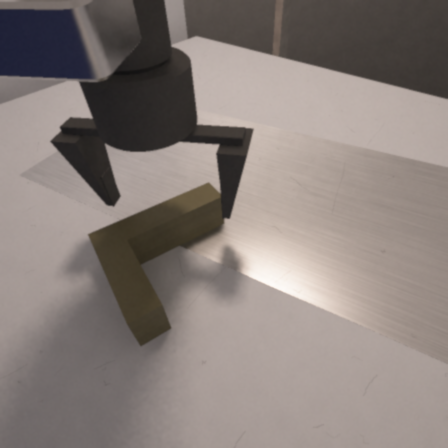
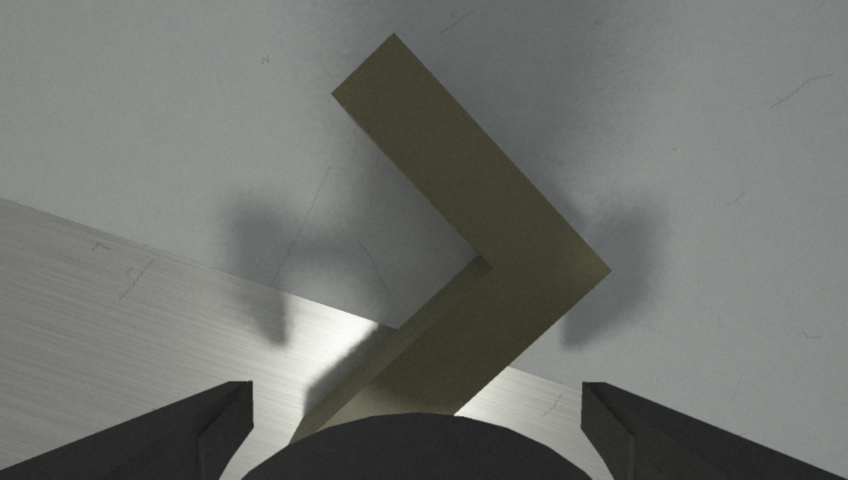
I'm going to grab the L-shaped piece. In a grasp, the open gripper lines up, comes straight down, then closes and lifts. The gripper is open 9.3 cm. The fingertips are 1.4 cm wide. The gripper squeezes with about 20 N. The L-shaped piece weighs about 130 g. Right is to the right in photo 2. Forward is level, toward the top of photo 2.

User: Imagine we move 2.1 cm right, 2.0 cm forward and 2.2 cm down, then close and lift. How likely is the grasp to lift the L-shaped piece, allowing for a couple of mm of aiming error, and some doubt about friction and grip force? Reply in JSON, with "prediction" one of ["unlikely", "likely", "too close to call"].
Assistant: {"prediction": "likely"}
